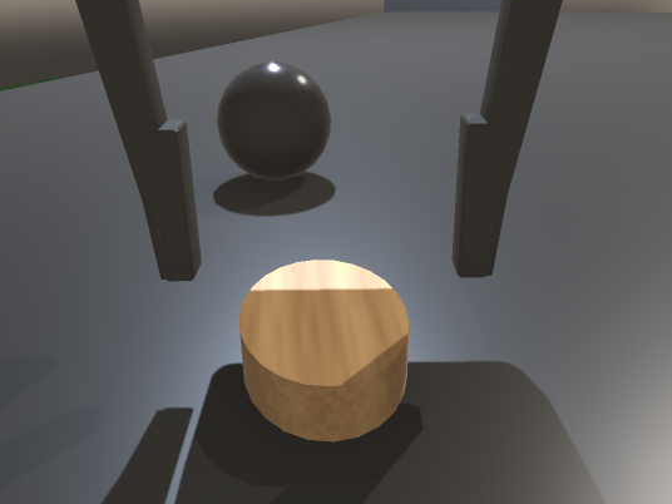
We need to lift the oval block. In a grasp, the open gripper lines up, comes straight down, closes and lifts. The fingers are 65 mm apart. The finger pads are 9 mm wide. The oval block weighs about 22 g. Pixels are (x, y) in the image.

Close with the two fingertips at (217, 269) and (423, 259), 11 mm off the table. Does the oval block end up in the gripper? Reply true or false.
false
